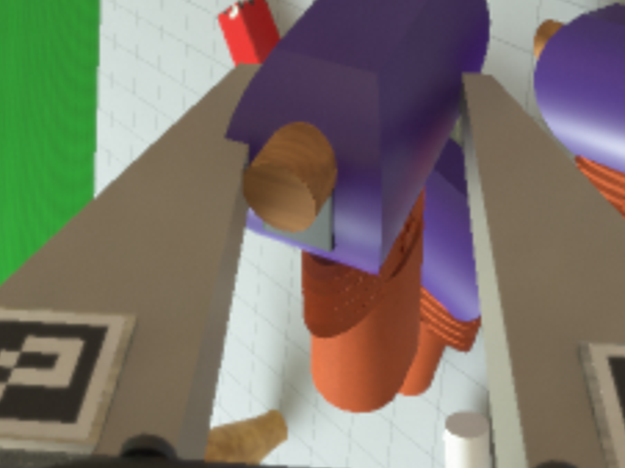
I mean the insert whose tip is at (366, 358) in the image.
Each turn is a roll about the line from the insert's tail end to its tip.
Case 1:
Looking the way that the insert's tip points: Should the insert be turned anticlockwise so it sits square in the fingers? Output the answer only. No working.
Yes

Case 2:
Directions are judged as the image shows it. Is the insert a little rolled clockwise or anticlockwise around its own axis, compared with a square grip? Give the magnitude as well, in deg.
21.1° clockwise

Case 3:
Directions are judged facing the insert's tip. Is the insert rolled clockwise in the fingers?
No

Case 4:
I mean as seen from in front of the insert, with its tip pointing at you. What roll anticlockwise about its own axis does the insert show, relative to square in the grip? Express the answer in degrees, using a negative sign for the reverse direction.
21.1
